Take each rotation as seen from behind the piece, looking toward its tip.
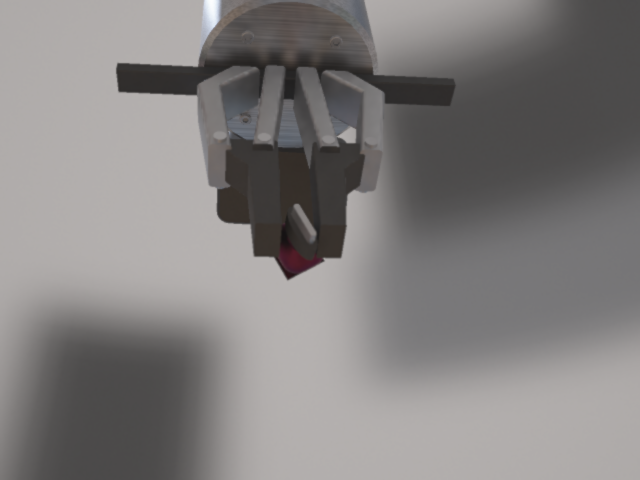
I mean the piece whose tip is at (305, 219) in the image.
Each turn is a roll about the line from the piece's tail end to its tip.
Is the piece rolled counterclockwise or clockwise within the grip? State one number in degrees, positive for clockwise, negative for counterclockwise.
29
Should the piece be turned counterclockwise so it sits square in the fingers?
Yes
